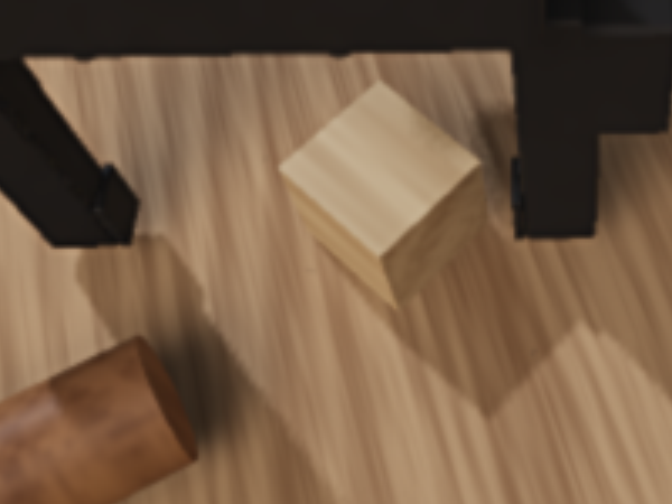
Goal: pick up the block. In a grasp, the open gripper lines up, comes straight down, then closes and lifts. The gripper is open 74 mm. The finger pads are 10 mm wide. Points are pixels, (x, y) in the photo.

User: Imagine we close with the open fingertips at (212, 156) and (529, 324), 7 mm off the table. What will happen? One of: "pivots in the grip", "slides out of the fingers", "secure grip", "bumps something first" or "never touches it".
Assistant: secure grip
